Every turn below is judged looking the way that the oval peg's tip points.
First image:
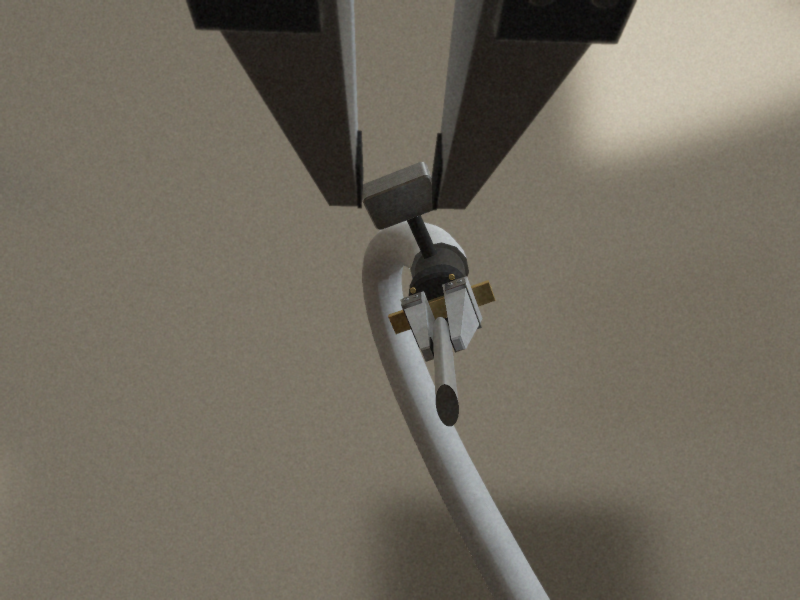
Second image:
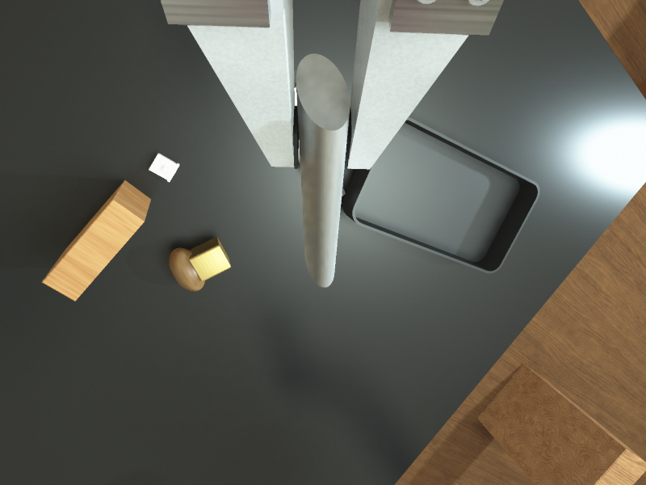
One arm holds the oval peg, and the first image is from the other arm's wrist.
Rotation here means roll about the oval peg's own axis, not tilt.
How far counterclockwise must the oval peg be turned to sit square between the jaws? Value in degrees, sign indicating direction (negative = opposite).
-12.6
